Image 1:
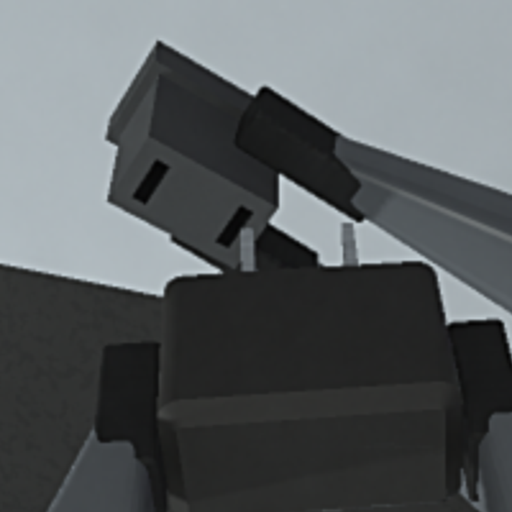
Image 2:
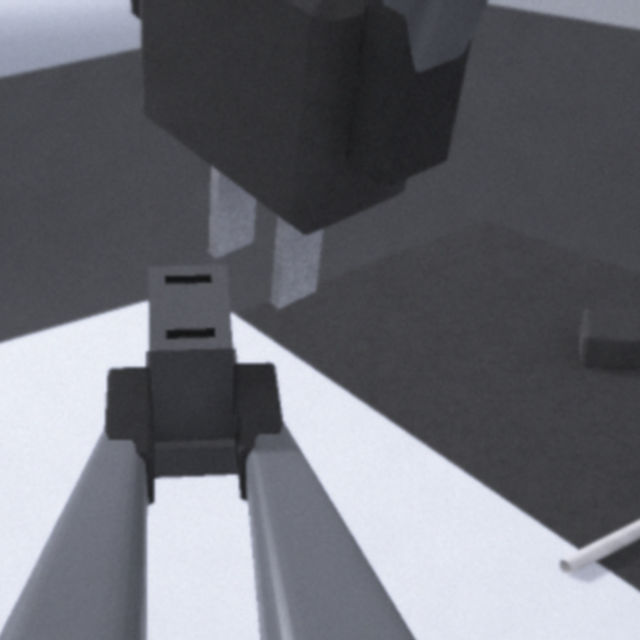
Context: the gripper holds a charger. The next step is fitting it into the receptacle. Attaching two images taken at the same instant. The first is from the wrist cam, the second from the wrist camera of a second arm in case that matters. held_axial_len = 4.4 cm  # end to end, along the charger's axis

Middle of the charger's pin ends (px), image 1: [298, 245]
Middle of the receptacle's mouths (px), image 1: [193, 204]
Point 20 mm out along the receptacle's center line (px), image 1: [183, 289]
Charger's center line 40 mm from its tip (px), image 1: [313, 440]
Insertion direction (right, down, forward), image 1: [-0.08, -0.66, 0.74]
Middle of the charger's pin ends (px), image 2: [261, 273]
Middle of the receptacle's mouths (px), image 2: [189, 305]
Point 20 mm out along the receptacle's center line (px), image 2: [184, 184]
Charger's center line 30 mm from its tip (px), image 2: [277, 55]
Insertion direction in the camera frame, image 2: [-0.04, 0.70, 0.71]
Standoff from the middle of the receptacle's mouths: 13 mm
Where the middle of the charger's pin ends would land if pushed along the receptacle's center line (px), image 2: [260, 351]
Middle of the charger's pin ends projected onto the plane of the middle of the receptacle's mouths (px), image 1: [299, 192]
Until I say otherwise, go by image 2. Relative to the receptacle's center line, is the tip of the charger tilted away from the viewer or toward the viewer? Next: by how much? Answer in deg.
Away, 2°
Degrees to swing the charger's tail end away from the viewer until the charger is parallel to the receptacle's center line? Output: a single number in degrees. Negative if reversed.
2
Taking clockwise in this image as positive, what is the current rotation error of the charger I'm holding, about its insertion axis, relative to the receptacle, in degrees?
-35°
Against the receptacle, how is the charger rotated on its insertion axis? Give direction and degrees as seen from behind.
Anticlockwise 35°
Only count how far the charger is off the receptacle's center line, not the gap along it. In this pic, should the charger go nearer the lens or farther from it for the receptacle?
Farther
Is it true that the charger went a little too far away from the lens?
No
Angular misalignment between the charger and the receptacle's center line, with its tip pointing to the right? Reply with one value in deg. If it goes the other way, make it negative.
-3
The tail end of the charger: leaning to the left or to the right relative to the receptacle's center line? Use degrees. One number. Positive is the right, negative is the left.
3
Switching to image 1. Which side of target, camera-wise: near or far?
Near.
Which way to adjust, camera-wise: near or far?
Far.
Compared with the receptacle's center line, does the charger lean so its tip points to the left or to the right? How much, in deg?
Left, 3°
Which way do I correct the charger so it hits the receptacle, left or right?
left
